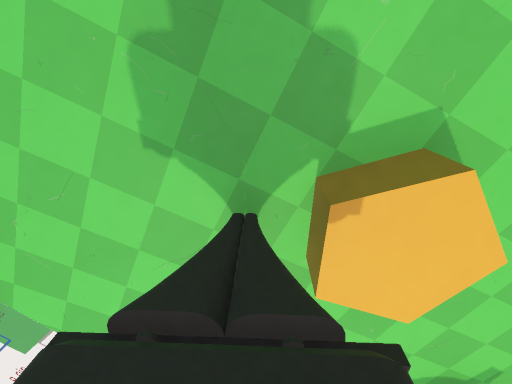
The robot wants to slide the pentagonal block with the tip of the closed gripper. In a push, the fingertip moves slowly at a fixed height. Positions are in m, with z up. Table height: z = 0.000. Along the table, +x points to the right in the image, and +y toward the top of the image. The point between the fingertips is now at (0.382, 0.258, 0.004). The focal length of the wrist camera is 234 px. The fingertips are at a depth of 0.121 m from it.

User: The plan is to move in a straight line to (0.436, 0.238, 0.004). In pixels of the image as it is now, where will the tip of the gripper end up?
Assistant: (345, 253)

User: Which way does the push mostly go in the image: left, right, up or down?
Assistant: right

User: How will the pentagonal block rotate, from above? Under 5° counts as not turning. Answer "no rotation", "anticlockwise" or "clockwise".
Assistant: anticlockwise

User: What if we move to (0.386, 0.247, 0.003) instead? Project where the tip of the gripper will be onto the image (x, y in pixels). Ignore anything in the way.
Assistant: (253, 238)

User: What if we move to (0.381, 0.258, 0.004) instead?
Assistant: (243, 221)

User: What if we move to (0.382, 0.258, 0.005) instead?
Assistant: (244, 221)

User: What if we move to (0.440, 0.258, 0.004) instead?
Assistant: (358, 223)
